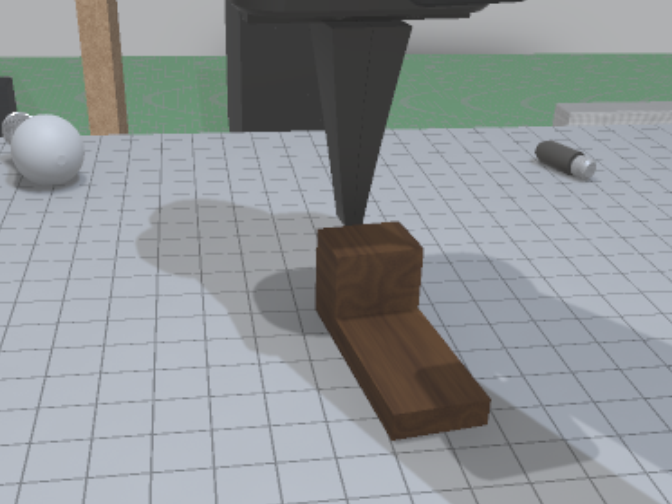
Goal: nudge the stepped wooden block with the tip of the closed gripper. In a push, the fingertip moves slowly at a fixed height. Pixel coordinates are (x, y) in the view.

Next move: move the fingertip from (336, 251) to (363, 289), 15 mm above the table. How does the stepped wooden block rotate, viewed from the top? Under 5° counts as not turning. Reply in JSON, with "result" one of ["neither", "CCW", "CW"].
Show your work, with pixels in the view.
In the view, it goes mostly down.
The center of mass is at (382, 314).
The push's line passes through the center of mass.
Pushing down, through the center of mass, slides it with almost no turn.
Answer: {"result": "neither"}
